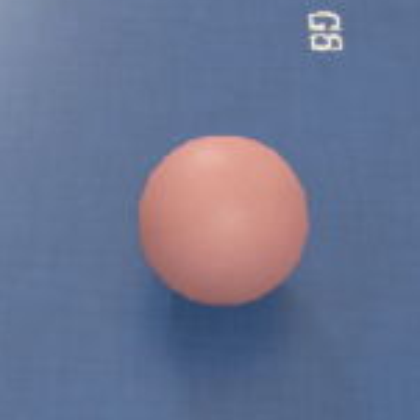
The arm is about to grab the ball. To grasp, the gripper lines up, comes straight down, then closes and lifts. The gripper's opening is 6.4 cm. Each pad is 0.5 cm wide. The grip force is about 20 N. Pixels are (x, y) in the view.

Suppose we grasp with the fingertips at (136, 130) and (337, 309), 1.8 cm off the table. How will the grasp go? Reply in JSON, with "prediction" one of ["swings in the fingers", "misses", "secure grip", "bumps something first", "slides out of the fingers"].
{"prediction": "secure grip"}
